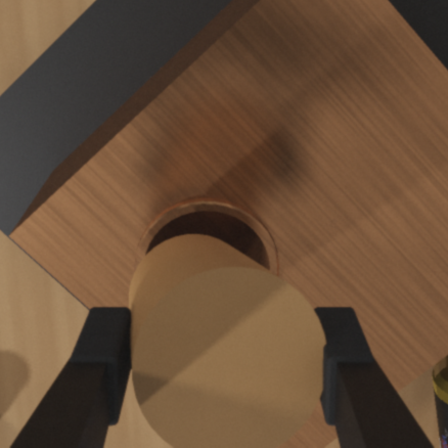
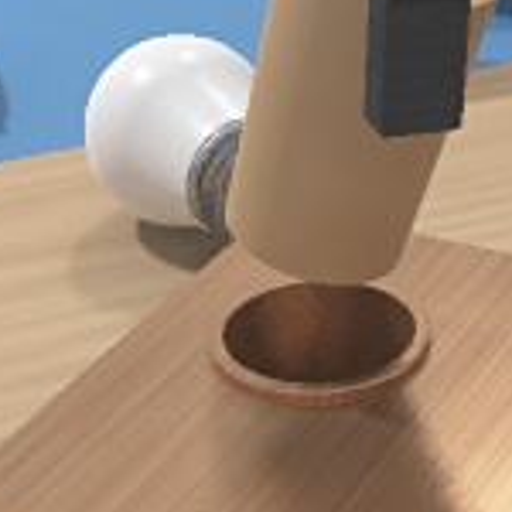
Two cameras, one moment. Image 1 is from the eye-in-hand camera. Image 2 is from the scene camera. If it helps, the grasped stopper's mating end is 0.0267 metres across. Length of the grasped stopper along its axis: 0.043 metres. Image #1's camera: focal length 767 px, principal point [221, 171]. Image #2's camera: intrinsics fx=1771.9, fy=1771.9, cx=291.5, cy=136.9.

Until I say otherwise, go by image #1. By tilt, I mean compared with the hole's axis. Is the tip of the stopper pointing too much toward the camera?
No
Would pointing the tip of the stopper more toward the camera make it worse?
No
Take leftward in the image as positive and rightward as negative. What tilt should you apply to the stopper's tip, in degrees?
-9°
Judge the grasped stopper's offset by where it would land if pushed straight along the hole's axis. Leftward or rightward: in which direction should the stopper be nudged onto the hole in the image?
Rightward
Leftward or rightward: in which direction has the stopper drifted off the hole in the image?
Leftward
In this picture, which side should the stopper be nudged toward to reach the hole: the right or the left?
It should be nudged toward the right.
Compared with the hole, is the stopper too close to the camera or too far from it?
Too close
